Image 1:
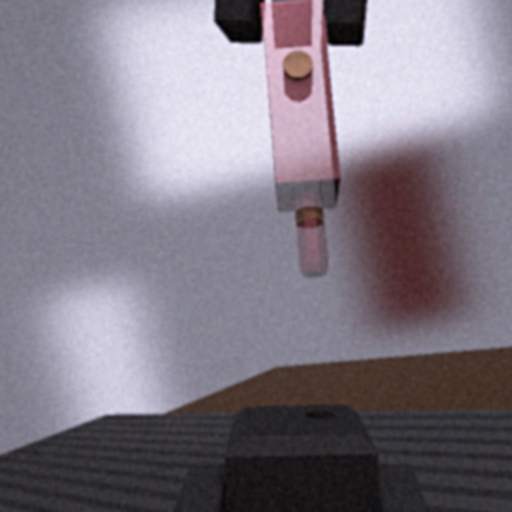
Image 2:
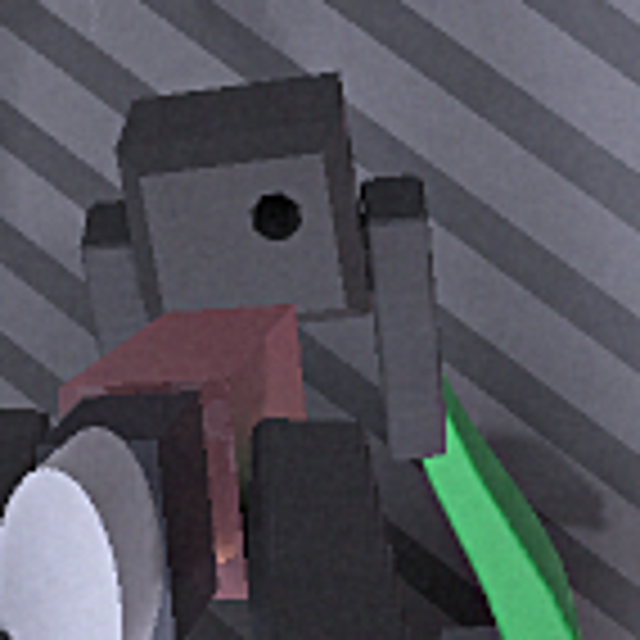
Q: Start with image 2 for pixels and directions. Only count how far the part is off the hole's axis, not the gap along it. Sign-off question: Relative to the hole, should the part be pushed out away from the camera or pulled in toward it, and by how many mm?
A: In toward the camera, 3 mm
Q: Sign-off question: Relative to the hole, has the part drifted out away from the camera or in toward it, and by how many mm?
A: Out away from the camera, 3 mm
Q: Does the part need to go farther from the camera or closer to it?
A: Closer to the camera, by 3 mm.
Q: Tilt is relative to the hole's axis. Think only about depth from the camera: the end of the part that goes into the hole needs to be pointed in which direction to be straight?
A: Toward the camera
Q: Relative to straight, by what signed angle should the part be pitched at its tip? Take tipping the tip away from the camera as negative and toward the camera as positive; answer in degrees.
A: +17°
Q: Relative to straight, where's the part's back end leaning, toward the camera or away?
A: It's leaning toward the camera.
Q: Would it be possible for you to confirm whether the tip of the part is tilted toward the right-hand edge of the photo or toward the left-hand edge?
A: It is tilted toward the right-hand edge.
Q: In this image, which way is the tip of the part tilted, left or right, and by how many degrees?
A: Right, 7 degrees
